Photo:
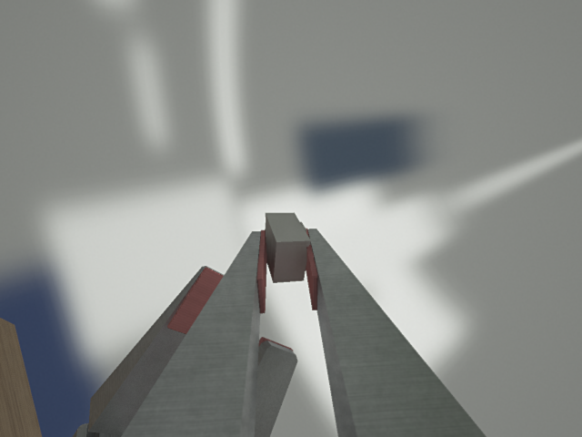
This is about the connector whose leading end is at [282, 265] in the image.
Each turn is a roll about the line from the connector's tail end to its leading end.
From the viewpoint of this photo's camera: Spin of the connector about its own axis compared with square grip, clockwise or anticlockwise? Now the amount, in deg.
anticlockwise, 11.0°
